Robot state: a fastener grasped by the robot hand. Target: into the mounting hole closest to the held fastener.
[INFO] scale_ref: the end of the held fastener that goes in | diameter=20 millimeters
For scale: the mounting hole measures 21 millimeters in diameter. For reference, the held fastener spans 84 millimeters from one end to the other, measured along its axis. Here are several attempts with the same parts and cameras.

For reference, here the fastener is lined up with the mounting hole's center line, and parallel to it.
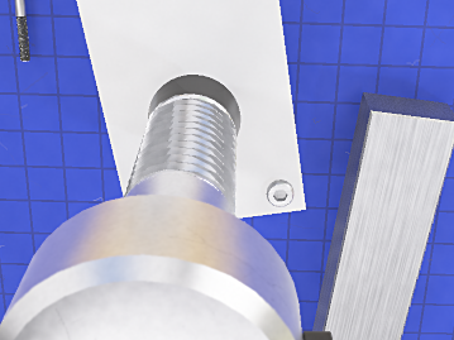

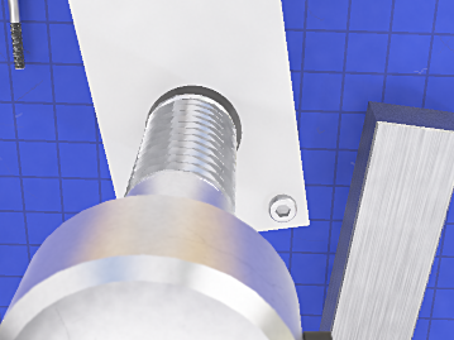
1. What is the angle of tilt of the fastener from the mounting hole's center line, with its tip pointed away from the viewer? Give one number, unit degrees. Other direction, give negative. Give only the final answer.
0

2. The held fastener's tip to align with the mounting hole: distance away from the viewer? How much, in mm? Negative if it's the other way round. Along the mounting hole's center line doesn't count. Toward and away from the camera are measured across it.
-0.1

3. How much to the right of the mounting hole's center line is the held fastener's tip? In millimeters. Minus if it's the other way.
-0.2
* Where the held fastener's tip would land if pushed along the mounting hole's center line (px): [192, 132]
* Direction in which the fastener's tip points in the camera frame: [0.00, -0.43, 0.90]

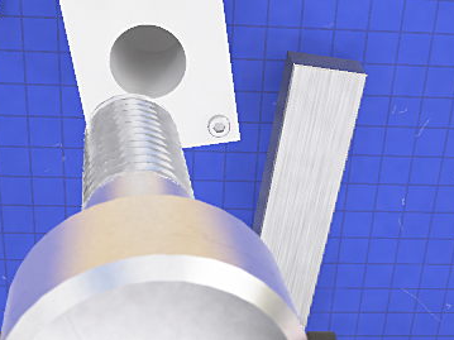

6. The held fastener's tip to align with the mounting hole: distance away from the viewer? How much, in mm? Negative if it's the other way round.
-0.7

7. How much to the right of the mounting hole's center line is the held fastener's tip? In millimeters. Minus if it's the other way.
-1.9
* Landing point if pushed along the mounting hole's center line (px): [140, 63]
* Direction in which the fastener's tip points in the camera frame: [-0.17, -0.43, 0.89]

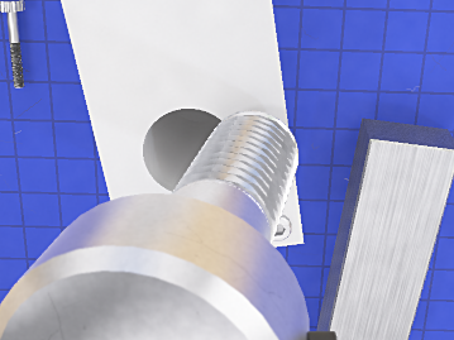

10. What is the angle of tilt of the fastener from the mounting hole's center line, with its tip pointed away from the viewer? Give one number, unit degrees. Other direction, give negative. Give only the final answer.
2

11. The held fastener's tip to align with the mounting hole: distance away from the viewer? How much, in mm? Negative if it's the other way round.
3.3

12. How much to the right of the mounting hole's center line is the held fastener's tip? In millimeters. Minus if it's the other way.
14.0
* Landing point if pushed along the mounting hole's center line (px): [254, 144]
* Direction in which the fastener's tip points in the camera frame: [0.18, -0.38, 0.91]

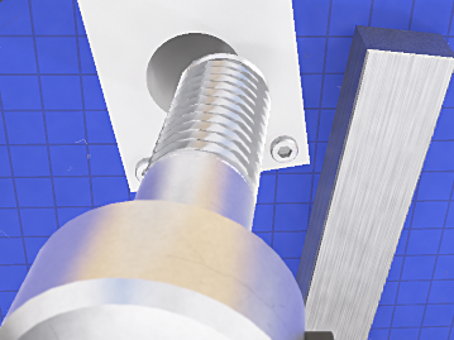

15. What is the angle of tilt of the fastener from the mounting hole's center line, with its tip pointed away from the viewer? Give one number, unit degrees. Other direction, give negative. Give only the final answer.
2

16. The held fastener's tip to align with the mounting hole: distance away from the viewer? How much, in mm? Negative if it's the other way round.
-0.9

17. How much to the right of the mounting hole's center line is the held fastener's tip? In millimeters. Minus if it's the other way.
6.0
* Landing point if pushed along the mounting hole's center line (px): [223, 79]
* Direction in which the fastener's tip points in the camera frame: [0.10, -0.54, 0.83]

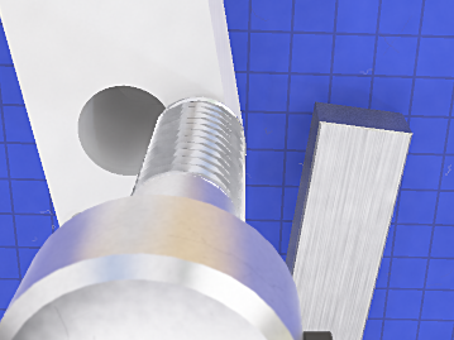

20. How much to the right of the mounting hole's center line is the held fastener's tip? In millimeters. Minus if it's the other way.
15.7
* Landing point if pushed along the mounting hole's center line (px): [200, 134]
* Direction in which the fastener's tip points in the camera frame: [0.02, -0.42, 0.91]

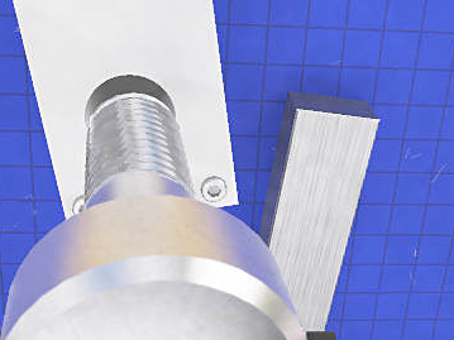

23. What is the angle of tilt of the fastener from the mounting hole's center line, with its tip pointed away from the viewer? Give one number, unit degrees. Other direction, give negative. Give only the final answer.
0

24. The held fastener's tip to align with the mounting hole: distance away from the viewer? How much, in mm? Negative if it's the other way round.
2.4

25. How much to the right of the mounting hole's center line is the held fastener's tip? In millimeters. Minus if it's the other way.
0.9
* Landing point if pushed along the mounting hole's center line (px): [135, 108]
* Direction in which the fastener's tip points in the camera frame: [-0.16, -0.43, 0.89]

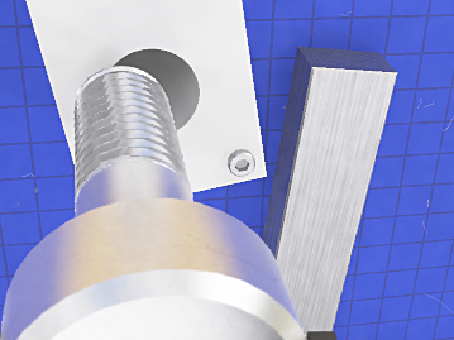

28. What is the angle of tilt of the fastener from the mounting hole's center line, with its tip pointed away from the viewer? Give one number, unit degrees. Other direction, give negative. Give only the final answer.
0

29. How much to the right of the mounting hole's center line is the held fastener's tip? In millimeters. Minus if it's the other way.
-6.6
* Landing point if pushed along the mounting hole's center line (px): [120, 97]
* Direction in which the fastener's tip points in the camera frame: [-0.19, -0.51, 0.84]
